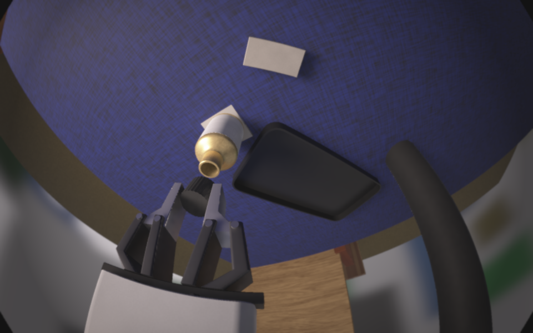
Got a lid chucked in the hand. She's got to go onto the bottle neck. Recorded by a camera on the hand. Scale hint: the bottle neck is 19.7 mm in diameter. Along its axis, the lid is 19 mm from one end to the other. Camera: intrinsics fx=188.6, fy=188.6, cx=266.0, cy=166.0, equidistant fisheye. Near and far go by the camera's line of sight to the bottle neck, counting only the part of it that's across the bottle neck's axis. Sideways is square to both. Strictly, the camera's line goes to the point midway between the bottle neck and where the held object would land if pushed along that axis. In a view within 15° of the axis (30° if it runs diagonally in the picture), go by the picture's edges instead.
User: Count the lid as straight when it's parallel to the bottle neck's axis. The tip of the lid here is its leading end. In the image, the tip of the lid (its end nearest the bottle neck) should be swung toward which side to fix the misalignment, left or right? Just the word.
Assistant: left

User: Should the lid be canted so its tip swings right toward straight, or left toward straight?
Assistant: Left

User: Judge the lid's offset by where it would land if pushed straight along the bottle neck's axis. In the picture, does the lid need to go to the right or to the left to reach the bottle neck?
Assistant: It needs to go to the left.

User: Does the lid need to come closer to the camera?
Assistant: No.

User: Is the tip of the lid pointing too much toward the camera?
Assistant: No

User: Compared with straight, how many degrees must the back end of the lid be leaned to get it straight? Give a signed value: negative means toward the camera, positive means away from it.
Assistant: +5°
